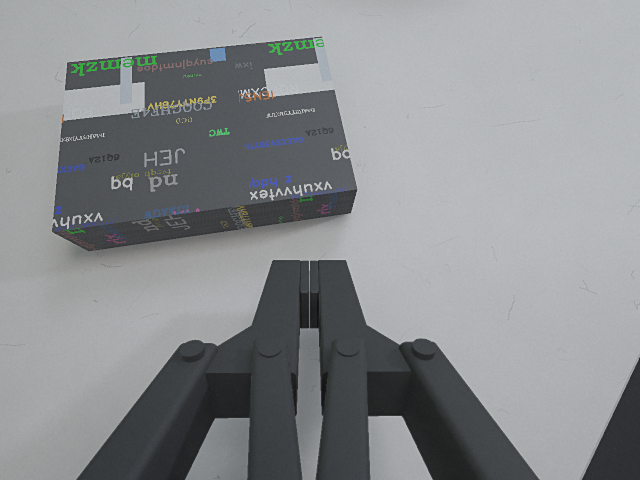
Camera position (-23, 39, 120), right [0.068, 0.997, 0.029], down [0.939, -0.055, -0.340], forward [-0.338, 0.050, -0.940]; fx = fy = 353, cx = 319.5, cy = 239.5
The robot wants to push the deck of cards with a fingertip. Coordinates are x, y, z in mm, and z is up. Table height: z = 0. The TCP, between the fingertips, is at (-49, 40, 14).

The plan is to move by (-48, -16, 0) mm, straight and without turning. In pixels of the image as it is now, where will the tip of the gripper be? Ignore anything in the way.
(257, 148)

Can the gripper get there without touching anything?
No

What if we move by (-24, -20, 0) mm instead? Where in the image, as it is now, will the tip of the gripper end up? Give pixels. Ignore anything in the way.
(244, 211)
